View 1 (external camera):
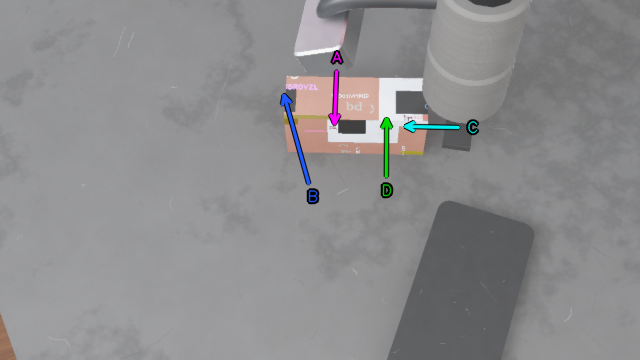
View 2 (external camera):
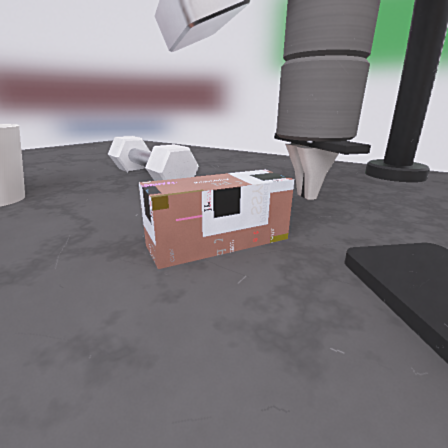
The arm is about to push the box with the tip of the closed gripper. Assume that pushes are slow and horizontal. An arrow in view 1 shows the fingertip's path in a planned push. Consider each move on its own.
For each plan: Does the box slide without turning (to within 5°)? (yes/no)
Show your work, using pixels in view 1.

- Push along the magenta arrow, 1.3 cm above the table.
Center of mass: (355, 116)
Path: (336, 71) to (334, 123)
Looking along the push, its line passes 1.8 cm right of the center of mass.
Pushing on the right turns it counterclockwise.
Answer: no

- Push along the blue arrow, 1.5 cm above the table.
Center of mass: (355, 116)
Path: (308, 183) to (284, 95)
Looking along the push, its line passes 5.1 cm left of the center of mass.
Pushing on the left turns it clockwise.
Answer: no
